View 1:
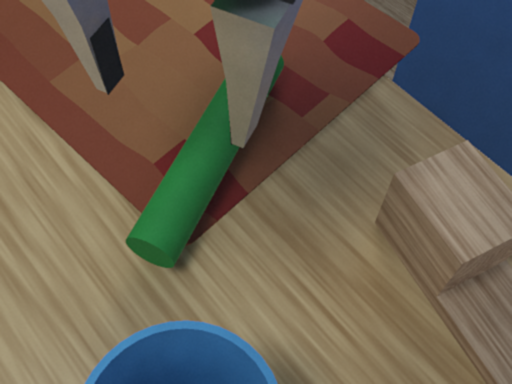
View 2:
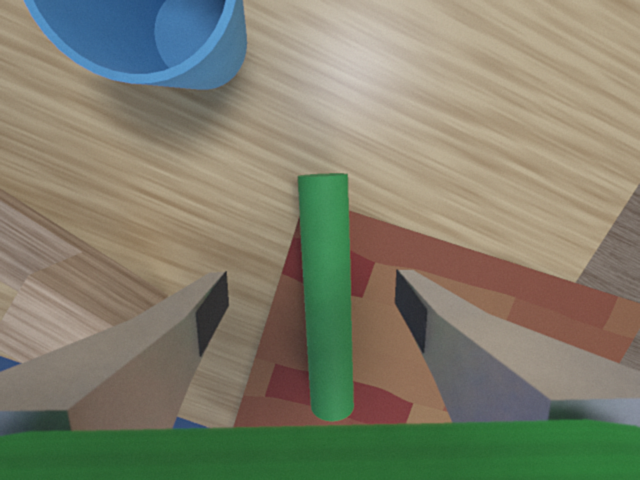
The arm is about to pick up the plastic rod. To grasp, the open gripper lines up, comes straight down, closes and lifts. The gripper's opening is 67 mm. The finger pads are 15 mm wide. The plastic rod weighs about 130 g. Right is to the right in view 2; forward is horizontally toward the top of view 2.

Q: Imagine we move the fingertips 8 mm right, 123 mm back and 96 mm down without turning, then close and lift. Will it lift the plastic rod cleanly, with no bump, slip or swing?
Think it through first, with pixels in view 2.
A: Open fingertips: [278, 394] and [367, 392]
Their height above the table: 16 mm
Way in: clear.
The fingers overlap it by 16 mm from their tips.
Width at the pads: 32 mm
Once gripped, the pads press on it head-on.
Weight: about 130 g
Center of mass: [327, 299], 76 mm horizontally from the middle of where it's gripped
The pads can hold that.
Answer: Yes
